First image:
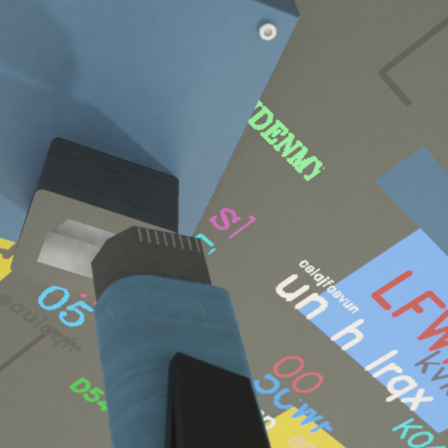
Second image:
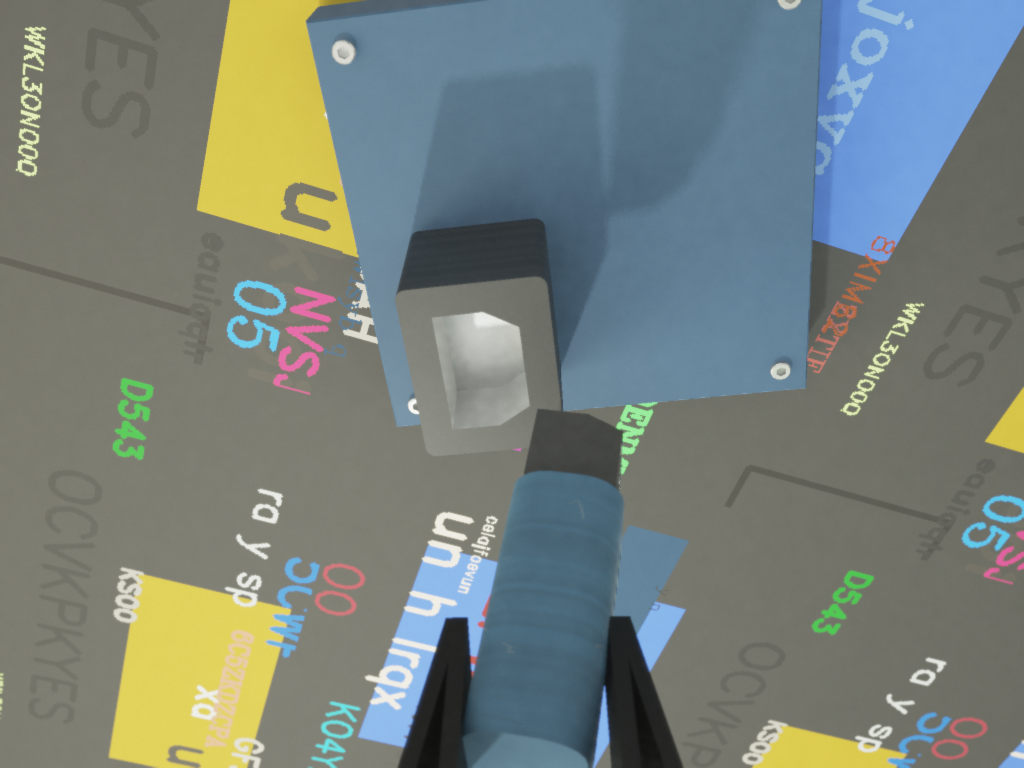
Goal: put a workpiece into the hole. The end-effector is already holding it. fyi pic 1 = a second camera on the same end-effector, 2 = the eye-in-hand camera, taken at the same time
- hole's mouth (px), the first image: x=92, y=253
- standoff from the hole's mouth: 13.5 mm
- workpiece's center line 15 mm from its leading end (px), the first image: x=164, y=311

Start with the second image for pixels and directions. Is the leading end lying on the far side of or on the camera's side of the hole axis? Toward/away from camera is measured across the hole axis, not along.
far side

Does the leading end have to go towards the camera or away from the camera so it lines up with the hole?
towards
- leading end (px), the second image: x=580, y=454

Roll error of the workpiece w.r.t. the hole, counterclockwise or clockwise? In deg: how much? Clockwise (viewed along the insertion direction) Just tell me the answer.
6° clockwise

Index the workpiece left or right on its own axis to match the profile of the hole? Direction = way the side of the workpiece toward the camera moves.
left
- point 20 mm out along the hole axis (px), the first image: x=83, y=310
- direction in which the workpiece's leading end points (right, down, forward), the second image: [0.18, -0.76, 0.63]

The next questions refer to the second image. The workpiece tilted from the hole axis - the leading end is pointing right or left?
right

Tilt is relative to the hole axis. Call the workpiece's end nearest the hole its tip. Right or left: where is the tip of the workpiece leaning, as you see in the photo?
right

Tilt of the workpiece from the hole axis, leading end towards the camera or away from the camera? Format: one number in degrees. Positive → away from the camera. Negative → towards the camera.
-18
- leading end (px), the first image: x=152, y=250
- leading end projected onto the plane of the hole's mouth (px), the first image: x=154, y=214
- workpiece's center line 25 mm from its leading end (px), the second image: x=557, y=588
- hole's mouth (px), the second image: x=483, y=371
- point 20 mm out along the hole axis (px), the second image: x=478, y=438
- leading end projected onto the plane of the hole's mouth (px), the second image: x=577, y=408

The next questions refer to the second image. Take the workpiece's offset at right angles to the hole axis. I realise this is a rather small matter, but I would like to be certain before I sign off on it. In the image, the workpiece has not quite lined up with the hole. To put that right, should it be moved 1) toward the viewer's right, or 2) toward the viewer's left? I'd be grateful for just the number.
2

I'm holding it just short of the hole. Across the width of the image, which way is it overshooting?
To the right.
